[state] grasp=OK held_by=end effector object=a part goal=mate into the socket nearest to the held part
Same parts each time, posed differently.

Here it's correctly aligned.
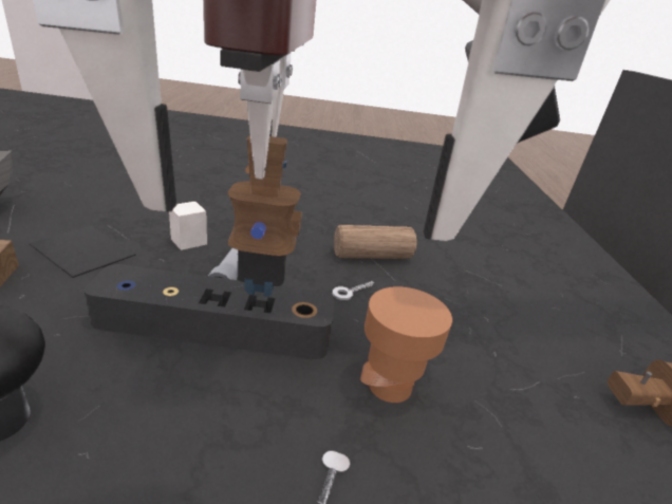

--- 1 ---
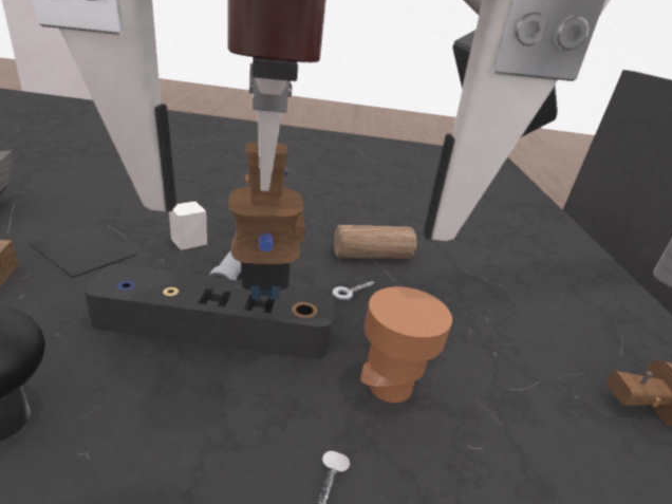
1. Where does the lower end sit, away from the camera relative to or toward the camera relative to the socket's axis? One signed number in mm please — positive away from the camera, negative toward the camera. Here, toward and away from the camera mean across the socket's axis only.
-4.8
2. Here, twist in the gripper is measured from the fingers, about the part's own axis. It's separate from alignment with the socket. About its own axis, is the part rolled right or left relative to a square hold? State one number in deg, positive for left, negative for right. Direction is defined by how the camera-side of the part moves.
1.0
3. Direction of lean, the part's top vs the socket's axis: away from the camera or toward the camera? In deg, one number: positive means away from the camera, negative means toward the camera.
-7.1
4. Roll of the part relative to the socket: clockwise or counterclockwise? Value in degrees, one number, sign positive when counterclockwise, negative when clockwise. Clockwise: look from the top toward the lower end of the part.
11.3
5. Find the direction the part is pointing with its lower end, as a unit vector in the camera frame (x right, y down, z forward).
[-0.09, 0.78, 0.62]

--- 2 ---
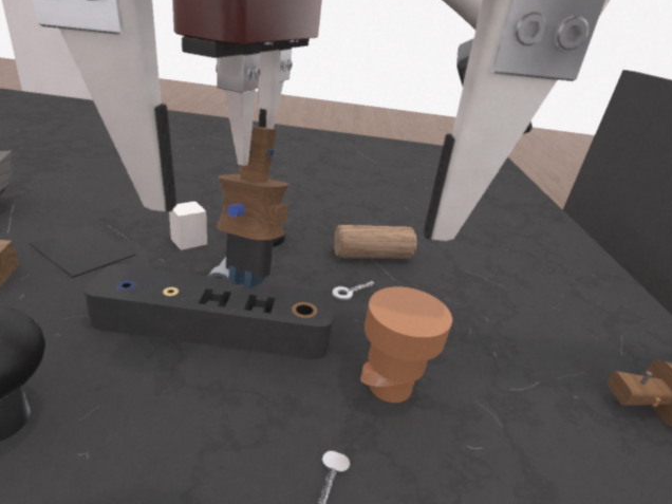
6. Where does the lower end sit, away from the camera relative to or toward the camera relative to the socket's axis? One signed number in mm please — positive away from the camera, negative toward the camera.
3.9
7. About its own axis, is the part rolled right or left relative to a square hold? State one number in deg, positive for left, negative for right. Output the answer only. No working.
9.7
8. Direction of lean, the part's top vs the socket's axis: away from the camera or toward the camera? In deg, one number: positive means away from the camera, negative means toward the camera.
11.7
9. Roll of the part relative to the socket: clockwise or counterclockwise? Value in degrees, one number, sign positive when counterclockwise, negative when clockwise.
-23.1
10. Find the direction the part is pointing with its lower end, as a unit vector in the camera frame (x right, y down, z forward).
[-0.12, 0.93, 0.33]

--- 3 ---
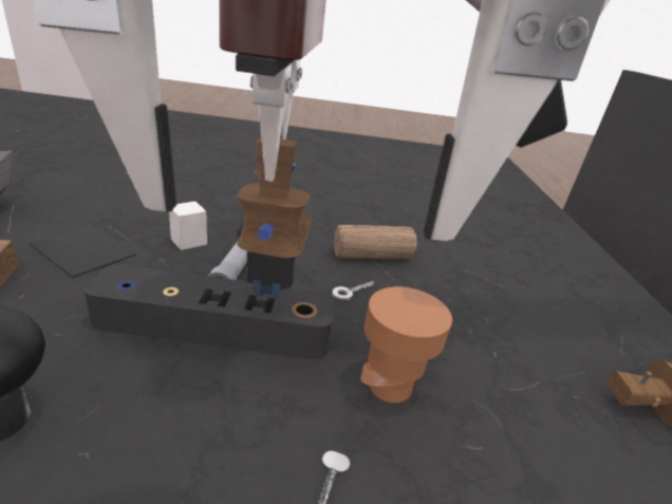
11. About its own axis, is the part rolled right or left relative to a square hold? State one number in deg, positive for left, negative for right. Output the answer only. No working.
4.7
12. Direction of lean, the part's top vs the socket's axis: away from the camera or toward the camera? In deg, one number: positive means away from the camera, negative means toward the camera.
1.3
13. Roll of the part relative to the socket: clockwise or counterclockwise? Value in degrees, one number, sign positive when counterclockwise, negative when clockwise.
-4.7
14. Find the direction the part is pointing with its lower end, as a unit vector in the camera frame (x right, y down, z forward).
[-0.11, 0.86, 0.50]

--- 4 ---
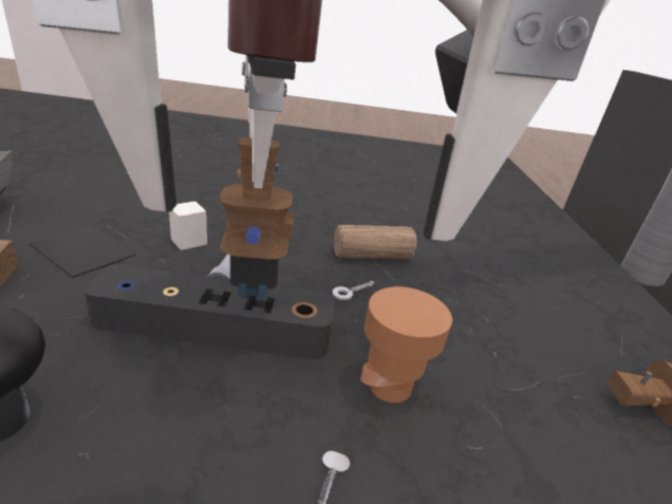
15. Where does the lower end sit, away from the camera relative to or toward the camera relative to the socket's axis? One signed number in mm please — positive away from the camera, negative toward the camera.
-2.4
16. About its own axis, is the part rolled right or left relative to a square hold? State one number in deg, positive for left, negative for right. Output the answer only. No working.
8.7
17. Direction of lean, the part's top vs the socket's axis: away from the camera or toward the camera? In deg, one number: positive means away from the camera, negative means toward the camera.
-1.1
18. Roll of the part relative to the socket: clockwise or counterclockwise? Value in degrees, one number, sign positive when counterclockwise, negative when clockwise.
6.2
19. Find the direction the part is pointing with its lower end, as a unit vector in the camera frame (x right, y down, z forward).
[-0.12, 0.83, 0.54]
